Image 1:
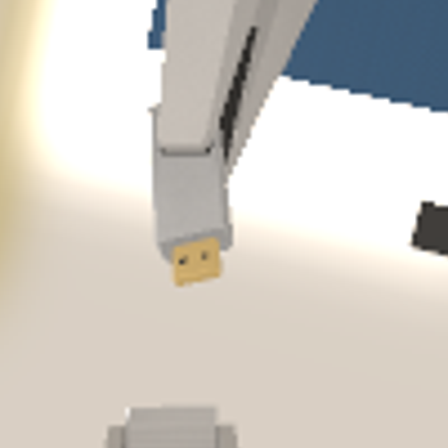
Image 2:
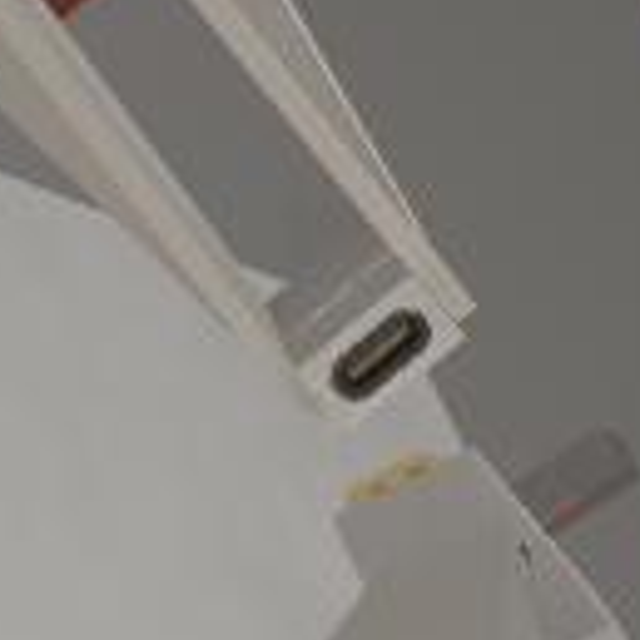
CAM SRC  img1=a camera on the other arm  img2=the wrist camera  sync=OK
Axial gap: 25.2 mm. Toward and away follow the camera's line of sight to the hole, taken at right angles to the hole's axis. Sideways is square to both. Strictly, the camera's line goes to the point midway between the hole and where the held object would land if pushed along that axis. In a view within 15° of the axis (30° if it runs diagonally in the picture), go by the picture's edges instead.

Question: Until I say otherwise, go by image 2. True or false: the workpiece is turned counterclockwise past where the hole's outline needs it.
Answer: False
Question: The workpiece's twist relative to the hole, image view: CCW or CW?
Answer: CW
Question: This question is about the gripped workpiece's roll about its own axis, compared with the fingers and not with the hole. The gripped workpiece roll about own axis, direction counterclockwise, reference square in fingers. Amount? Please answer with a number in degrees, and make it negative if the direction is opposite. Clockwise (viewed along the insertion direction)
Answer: 0
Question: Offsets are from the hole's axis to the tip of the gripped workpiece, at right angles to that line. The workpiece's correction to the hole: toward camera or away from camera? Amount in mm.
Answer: Toward camera, 0.9 mm.
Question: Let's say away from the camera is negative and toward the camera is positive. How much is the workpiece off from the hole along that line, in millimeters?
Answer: -0.9 mm
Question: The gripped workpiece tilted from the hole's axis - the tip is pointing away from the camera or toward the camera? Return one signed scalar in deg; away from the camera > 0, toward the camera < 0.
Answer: -4
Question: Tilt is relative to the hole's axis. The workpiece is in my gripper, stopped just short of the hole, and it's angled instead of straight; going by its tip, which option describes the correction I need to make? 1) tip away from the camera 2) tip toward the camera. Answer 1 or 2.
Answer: 1
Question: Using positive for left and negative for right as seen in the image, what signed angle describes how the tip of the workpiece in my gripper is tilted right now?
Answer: 4°
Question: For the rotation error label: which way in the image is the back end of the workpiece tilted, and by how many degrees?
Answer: Right, 4°
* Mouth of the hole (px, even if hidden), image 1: [172, 418]
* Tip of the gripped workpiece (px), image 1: [197, 278]
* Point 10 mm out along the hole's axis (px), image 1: [172, 360]
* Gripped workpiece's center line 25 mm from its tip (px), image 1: [188, 168]
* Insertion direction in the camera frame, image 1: [0.01, 0.79, -0.62]
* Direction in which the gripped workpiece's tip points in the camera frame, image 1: [0.06, 0.73, -0.68]
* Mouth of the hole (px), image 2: [380, 355]
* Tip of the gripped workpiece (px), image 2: [392, 479]
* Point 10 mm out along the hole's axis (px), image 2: [400, 388]
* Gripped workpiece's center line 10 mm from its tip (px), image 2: [426, 526]
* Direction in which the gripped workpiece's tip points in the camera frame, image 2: [-0.27, -0.39, 0.88]
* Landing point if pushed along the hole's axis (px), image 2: [344, 385]
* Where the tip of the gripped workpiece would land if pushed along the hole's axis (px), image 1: [200, 418]
